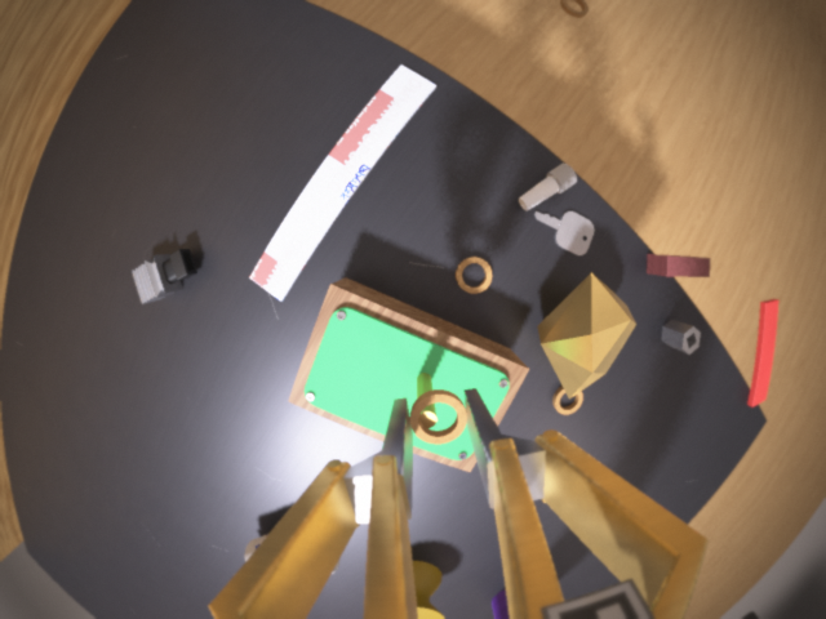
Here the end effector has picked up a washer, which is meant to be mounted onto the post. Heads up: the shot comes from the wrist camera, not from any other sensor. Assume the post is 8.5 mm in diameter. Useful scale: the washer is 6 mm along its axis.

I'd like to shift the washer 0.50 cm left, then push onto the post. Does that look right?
Yes. It's already straight, so go ahead.
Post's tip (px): [427, 420]
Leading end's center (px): [437, 414]
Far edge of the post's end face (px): [428, 428]
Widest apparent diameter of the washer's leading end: 55 px
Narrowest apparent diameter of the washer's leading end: 48 px
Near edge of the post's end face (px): [426, 411]
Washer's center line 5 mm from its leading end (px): [438, 419]
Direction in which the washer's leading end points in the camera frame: [0.01, -0.17, 0.99]
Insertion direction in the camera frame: [0.00, -0.17, 0.99]
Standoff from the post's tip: 0.02 cm
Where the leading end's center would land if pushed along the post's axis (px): [437, 413]
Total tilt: 0°
